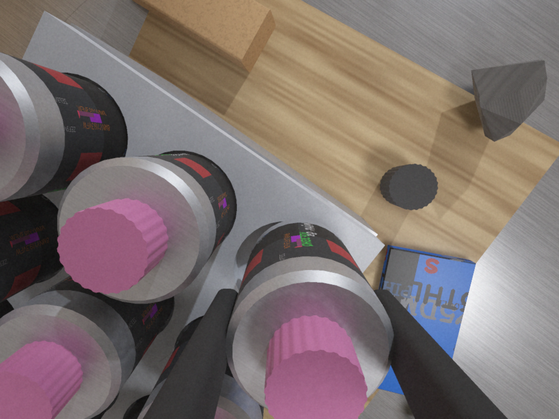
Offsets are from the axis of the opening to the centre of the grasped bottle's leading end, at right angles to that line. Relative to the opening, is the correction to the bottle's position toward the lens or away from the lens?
Away from the lens
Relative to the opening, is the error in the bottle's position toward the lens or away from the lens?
Toward the lens
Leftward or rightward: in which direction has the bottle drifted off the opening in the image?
Rightward
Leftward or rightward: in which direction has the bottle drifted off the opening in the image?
Rightward
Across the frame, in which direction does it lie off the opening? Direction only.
right
